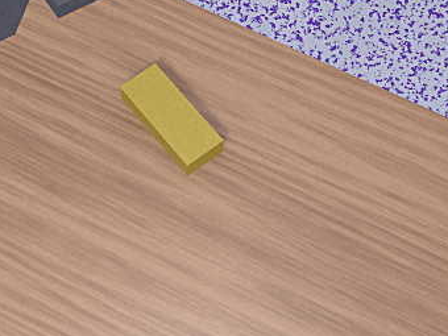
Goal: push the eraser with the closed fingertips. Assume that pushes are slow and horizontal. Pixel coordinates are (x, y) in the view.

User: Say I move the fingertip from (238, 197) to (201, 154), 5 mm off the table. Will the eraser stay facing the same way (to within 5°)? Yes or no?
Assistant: Yes
